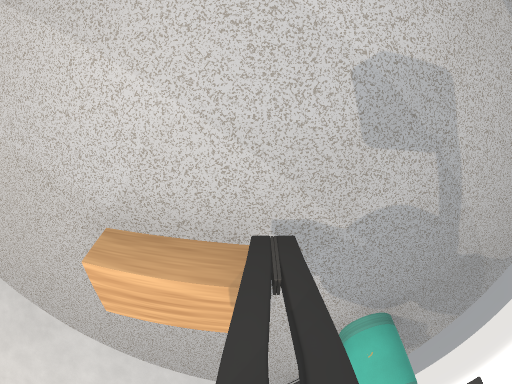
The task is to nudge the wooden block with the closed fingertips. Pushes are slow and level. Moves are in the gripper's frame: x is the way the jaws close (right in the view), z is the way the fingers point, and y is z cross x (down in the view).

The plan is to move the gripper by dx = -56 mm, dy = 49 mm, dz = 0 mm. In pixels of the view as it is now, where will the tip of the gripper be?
(184, 296)

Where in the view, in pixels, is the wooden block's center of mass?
(170, 283)

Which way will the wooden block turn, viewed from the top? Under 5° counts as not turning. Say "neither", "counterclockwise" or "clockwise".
clockwise

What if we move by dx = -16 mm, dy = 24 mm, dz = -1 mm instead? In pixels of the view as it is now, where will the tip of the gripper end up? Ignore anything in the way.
(242, 276)

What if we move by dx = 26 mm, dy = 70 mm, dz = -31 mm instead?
(310, 352)
